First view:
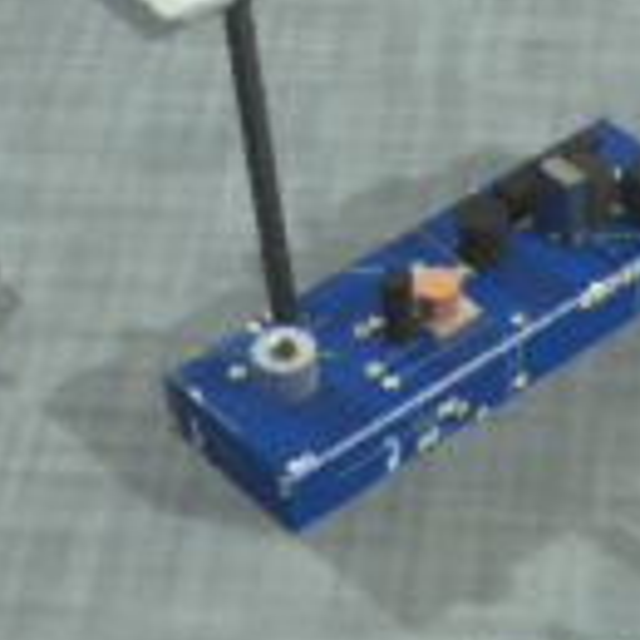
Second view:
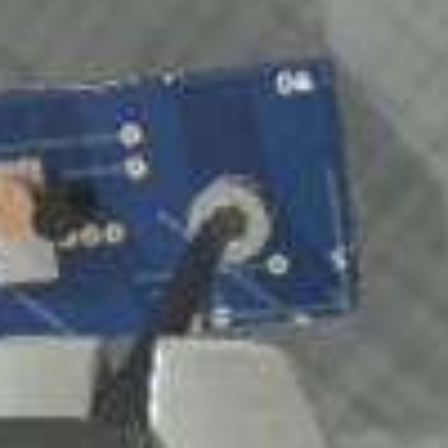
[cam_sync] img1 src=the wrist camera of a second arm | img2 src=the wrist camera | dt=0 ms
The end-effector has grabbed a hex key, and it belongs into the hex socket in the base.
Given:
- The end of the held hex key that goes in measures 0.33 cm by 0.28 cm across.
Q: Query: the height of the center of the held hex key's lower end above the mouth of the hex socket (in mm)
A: 4.6

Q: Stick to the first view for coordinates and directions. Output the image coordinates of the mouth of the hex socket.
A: (283, 349)

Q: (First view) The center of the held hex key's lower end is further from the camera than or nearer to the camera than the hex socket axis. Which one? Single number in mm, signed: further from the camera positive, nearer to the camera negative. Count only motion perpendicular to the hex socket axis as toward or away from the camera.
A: 0.2

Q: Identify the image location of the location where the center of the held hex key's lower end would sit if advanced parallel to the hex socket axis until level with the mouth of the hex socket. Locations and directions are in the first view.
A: (287, 347)

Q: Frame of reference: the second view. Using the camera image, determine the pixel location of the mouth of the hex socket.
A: (228, 224)

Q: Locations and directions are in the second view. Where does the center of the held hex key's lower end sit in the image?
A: (213, 234)

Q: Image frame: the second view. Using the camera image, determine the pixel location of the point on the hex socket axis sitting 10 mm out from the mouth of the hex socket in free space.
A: (208, 249)

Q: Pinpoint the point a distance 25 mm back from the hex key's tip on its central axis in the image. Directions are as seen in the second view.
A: (177, 306)

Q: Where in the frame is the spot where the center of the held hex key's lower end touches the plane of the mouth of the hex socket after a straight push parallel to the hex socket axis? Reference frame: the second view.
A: (222, 222)

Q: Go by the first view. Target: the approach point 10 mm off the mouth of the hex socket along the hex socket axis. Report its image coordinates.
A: (277, 281)

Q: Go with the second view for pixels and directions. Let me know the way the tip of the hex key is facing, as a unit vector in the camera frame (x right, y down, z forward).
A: [0.00, -0.25, 0.97]

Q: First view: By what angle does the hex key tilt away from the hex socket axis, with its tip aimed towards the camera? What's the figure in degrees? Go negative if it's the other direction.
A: -2

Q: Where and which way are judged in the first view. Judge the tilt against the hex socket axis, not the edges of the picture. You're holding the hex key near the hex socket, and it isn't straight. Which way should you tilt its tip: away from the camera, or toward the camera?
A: toward

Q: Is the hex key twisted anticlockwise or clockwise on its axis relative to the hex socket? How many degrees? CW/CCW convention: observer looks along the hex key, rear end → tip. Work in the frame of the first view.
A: Unclear from this view: somewhere between 25 degrees clockwise and 4 degrees anticlockwise. I'd look again from closer, or from another side.

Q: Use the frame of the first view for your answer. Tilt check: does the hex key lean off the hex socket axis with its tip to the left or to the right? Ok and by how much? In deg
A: 3 degrees right

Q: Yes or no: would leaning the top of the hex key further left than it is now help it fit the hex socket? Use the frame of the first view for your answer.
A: no

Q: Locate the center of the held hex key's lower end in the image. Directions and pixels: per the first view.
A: (285, 317)
